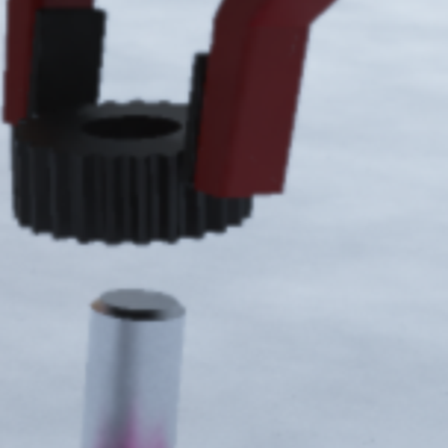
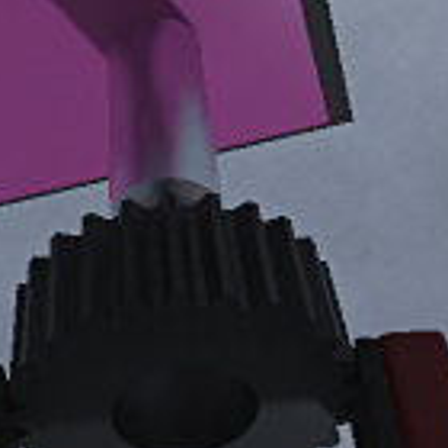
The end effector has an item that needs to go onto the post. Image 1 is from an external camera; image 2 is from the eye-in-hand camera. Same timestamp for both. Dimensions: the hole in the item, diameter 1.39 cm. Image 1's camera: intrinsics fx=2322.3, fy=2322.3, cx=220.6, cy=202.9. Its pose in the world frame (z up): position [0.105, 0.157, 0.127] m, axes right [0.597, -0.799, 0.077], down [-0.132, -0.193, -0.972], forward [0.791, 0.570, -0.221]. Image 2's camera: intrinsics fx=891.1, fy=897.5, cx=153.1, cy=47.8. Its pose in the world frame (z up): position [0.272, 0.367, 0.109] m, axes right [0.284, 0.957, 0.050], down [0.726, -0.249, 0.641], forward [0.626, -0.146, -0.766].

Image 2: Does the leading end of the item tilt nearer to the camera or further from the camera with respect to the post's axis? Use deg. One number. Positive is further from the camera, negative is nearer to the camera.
6
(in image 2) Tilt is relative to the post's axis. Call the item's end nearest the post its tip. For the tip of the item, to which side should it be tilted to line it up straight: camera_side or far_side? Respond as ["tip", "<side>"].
["tip", "camera_side"]
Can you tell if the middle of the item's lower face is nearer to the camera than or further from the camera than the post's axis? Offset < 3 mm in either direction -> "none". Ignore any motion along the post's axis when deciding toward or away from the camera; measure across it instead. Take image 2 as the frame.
none
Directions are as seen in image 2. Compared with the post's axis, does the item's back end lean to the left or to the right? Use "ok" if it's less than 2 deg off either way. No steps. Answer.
ok
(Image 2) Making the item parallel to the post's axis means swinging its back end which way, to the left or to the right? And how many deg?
left, 1 deg
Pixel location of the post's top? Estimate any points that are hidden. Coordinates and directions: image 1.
x=138, y=299
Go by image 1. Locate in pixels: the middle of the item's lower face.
x=133, y=212
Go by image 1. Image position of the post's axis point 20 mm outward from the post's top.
x=149, y=158
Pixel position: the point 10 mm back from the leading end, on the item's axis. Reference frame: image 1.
x=131, y=141
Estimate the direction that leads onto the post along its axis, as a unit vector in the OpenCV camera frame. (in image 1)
[-0.08, 0.97, 0.22]
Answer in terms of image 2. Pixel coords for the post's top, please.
x=167, y=225
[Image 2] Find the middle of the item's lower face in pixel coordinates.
x=174, y=309
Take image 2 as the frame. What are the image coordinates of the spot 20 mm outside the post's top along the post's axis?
x=180, y=385
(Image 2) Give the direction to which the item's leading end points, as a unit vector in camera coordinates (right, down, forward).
[-0.06, -0.56, 0.83]
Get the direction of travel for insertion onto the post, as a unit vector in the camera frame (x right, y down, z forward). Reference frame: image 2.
[-0.05, -0.64, 0.77]
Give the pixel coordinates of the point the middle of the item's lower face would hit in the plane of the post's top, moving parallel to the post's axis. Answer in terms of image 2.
x=167, y=213
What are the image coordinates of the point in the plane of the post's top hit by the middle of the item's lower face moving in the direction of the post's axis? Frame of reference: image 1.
x=127, y=300
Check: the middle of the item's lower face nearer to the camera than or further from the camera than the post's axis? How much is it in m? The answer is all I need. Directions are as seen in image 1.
nearer, 0.0012 m
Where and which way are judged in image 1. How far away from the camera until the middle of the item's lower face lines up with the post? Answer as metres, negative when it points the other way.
0.0012
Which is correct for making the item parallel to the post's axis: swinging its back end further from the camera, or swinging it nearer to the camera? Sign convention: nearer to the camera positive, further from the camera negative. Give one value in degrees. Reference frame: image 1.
-3
